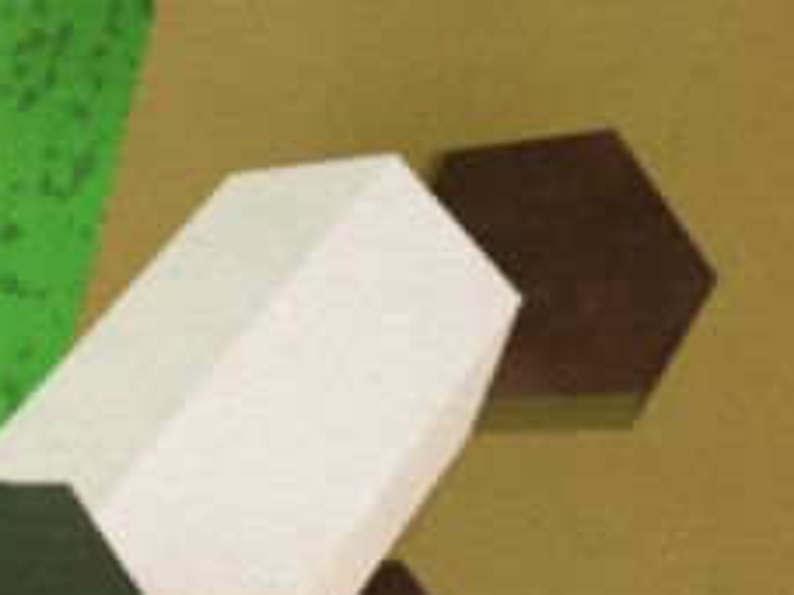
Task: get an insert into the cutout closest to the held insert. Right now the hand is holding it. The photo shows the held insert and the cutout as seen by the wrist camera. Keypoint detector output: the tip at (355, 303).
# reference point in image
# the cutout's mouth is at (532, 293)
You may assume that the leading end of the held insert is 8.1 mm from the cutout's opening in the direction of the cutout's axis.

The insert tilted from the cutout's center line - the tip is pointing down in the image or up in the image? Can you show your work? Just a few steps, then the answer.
Tip at (355, 303)
20 mm back along its center line: (176, 529)
If it were straight, that would be at (207, 472)
The difference has a component of 69.8 px down in the image
At about 17.33 px/mm, that's 69.8 / 17.33 = 4.0 mm
Its tail end leans asin(4.0 / 20) = 12° that way, so its tip points up in the image
Answer: up

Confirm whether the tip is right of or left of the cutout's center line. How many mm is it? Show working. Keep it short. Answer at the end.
Tip at (355, 303), cutout at (532, 293)
Gap along the axis ≈ 8.1 mm
Pushed straight in, it lands at (405, 247)
Its miss has a component of 134.6 px left
Scale that way ≈ 17.16 px/mm
Offset = 134.6 / 17.16 = 7.8 mm
Answer: left, 7.8 mm

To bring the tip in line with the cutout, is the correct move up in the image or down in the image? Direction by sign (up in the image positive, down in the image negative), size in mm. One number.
-0.9

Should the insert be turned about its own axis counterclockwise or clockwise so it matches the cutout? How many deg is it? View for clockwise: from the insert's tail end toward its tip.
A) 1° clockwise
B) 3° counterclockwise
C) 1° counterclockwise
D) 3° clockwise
D
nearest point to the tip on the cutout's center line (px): (489, 354)
